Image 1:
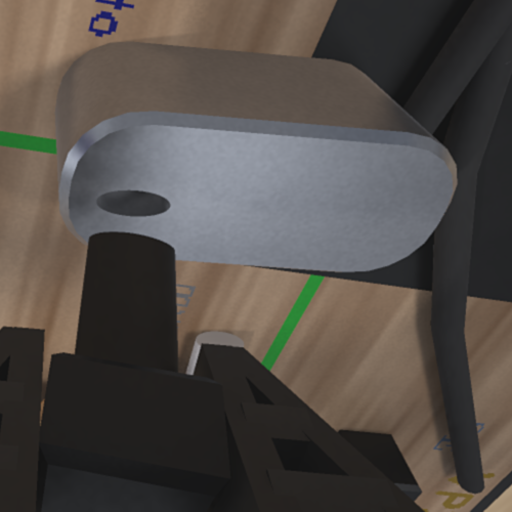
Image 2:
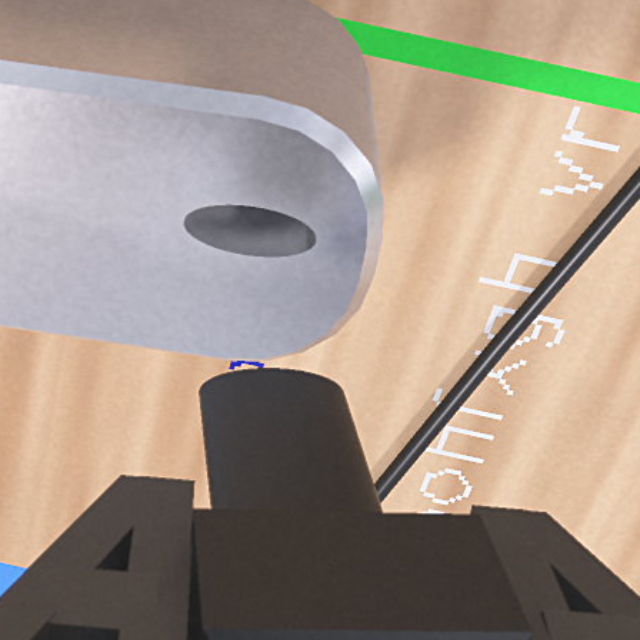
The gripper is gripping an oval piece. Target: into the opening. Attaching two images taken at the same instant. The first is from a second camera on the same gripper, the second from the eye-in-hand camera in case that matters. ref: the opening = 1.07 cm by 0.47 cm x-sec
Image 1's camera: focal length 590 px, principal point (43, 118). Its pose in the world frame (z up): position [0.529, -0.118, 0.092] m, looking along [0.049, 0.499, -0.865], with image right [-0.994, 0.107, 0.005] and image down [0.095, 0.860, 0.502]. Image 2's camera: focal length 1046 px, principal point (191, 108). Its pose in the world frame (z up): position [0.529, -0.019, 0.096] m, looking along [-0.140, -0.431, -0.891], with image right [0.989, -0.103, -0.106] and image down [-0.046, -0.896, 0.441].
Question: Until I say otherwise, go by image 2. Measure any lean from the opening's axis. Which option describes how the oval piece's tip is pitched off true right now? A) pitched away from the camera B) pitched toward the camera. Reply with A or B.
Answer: A
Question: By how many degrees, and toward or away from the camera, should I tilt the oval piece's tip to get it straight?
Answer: 7 degrees, toward the camera.
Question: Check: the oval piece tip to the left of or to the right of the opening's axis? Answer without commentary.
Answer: Right
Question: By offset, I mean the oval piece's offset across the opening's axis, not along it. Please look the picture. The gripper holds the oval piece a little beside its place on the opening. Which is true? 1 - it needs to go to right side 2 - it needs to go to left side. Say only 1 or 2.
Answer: 2
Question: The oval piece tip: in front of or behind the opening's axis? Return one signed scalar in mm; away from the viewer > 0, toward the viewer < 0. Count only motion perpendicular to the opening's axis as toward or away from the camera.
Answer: 4.5
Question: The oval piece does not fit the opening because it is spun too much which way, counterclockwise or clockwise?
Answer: counterclockwise
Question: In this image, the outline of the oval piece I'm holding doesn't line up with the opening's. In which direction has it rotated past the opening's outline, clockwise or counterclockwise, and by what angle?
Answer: Counterclockwise, 2°.
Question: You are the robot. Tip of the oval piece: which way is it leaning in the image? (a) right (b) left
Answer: b
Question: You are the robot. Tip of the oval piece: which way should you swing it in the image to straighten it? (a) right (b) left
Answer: a
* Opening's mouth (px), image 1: (133, 203)
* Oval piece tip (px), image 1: (131, 243)
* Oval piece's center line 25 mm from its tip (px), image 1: (121, 463)
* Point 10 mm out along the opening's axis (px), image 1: (144, 252)
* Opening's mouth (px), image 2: (249, 231)
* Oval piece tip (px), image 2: (271, 390)
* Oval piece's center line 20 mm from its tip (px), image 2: (319, 616)
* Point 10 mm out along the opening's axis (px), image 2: (241, 307)
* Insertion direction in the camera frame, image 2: [0.11, -0.44, 0.89]
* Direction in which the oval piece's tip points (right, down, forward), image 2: [-0.06, -0.34, 0.94]
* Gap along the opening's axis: 13.3 mm
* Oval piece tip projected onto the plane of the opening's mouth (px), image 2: (277, 279)
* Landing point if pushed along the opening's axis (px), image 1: (118, 177)
